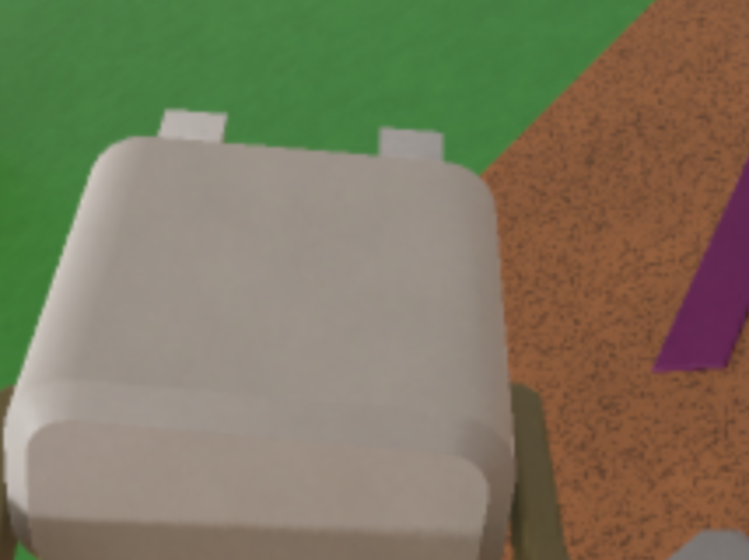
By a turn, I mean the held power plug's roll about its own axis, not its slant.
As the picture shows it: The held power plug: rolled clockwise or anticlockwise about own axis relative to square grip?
Clockwise

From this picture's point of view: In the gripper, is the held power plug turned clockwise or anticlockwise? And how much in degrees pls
Clockwise, 4°

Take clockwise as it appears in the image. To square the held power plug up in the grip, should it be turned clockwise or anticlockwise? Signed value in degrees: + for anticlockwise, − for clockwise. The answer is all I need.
4

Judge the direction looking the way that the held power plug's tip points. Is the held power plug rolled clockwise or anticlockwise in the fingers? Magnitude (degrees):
Clockwise, 4°
